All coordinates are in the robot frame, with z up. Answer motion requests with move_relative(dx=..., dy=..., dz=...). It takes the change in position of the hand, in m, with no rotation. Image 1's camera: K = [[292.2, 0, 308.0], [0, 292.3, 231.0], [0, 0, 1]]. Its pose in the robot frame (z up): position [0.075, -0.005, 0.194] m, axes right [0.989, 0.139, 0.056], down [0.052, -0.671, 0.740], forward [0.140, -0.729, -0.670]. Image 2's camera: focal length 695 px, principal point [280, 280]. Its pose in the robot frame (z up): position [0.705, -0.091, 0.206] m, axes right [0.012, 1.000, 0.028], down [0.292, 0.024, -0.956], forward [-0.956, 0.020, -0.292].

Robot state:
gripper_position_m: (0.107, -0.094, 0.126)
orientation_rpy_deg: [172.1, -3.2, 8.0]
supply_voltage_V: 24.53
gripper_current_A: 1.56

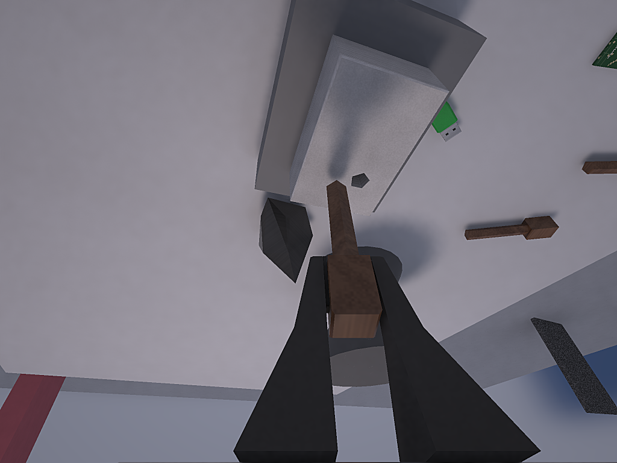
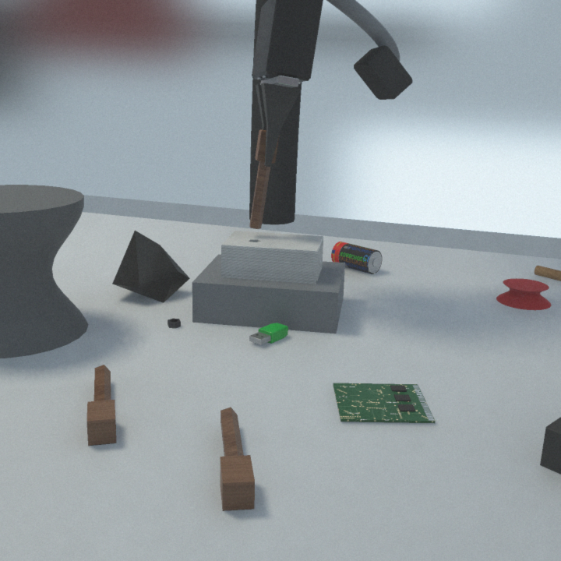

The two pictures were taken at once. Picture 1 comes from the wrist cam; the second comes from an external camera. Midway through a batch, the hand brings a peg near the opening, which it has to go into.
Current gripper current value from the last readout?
1.56 A
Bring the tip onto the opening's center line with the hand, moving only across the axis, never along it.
move_relative(dx=0.015, dy=0.000, dz=0.000)
